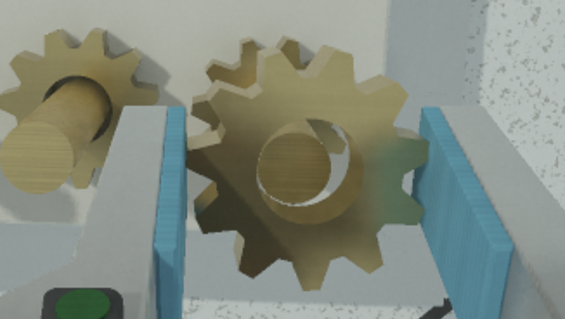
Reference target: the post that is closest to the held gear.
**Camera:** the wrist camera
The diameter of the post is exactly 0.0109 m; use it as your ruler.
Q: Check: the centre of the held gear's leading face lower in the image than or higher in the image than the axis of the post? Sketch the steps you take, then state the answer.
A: Leading end at (299, 157), post at (294, 168)
Gap along the axis ≈ 8.1 mm
Pushed straight on, it lands at (293, 145)
Its miss has a component of 23.5 px toward the top of the picture
Scale that way ≈ 6.63 px/mm
Offset = 23.5 / 6.63 = 3.5 mm
Answer: Higher
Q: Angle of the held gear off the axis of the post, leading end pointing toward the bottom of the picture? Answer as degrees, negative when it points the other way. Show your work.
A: Leading end at (299, 157)
10 mm back along its center line: (311, 173)
If it were straight, that would be at (308, 175)
The difference has a component of 1.2 px toward the top of the picture
At about 7.73 px/mm, that's 1.2 / 7.73 = 0.2 mm
Its back end leans asin(0.2 / 10) = 1° that way, so its leading end points toward the bottom of the picture
Answer: 1
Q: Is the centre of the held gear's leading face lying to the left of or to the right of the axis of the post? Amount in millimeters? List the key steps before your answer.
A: Leading end at (299, 157), post at (294, 168)
Gap along the axis ≈ 8.1 mm
Pushed straight on, it lands at (293, 145)
Its miss has a component of 1.4 px to the left
Scale that way ≈ 6.78 px/mm
Offset = 1.4 / 6.78 = 0.2 mm
Answer: Left, 0.2 mm
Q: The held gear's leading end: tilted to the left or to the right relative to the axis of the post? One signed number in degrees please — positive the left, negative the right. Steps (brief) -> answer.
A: Leading end at (299, 157)
10 mm back along its center line: (311, 173)
If it were straight, that would be at (308, 175)
The difference has a component of 2.8 px to the right
At about 7.93 px/mm, that's 2.8 / 7.93 = 0.4 mm
Its back end leans asin(0.4 / 10) = 2° that way, so its leading end points to the left
Answer: 2
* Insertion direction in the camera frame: [-0.01, -0.16, 0.99]
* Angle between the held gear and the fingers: 18°
